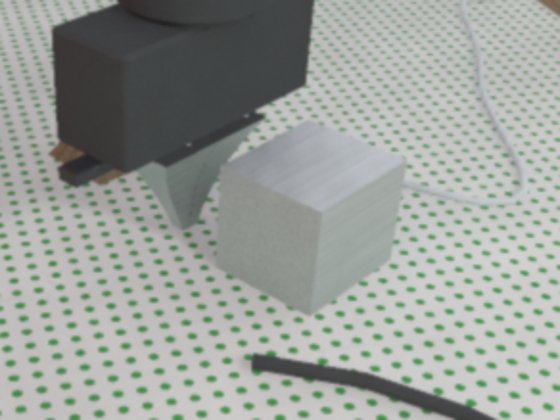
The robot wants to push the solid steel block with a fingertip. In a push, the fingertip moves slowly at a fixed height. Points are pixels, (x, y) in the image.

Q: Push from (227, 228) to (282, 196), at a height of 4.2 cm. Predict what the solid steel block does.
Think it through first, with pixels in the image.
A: In the image, it goes mostly right.
The center of mass is at (309, 214). Projected to the push's height, it's at (313, 175).
The push's line passes through the center of mass.
Pushing right, through the center of mass, slides it with almost no turn.
Answer: It slides along with almost no turn.
